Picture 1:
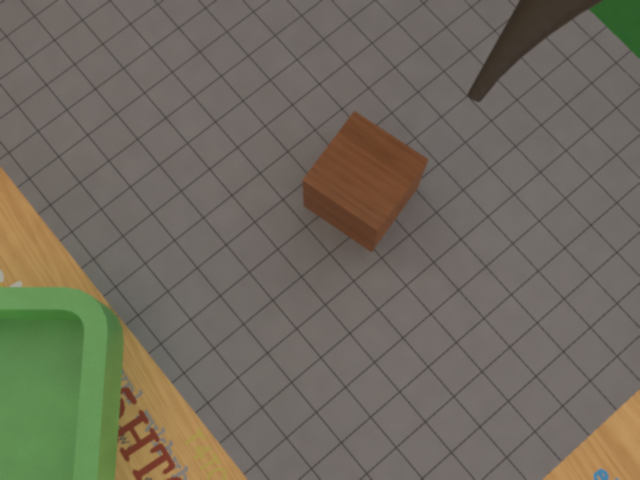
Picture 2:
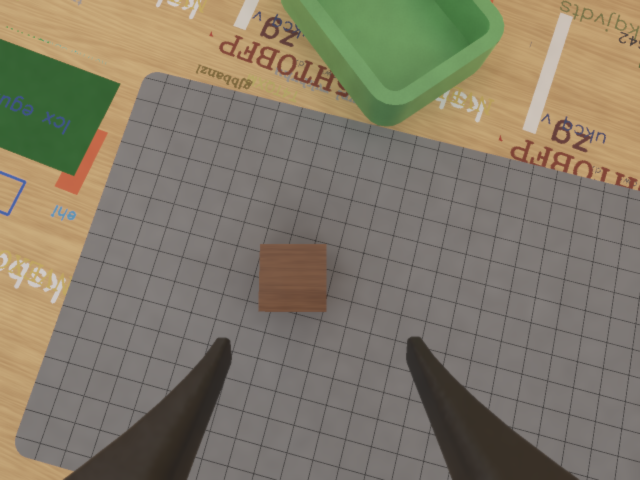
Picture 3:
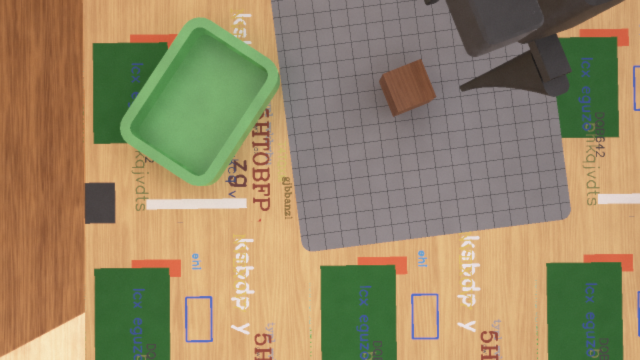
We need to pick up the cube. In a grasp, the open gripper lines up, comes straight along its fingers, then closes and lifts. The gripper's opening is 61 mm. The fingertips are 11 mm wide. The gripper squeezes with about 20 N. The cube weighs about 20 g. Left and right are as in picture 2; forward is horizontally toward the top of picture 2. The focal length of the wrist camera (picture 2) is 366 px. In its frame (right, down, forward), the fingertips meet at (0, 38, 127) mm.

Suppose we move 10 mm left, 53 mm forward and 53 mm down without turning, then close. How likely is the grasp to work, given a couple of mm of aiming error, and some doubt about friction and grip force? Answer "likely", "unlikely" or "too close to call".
too close to call

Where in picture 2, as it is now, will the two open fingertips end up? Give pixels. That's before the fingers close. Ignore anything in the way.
(240, 226) and (359, 226)
